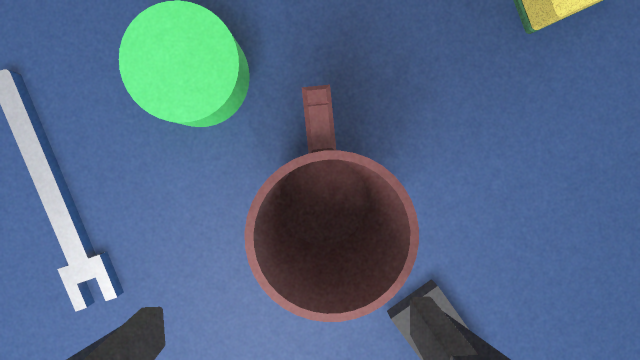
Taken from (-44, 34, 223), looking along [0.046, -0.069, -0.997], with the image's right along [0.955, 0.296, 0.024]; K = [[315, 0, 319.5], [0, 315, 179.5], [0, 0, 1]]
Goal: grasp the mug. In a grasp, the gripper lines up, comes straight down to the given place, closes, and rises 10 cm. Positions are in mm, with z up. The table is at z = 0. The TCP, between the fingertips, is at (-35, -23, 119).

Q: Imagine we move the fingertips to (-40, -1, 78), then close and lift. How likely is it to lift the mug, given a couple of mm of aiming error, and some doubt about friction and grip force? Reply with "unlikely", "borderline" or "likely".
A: unlikely

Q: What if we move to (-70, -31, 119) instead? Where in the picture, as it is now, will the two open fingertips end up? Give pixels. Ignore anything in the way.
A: (56, 320) and (305, 311)

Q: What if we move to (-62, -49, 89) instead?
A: (120, 325) and (312, 318)

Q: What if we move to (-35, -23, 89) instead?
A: (197, 288) and (388, 281)

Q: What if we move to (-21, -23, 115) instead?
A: (208, 330) and (441, 321)
